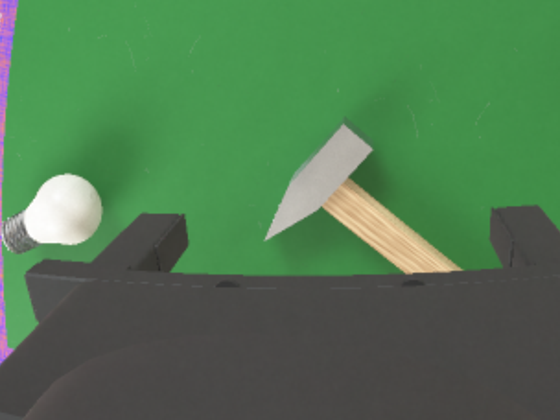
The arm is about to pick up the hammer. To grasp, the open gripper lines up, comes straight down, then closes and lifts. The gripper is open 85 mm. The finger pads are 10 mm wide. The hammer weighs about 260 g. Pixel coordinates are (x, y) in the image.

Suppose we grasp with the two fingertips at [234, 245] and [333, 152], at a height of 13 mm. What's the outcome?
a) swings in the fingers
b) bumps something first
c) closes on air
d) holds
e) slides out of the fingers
b
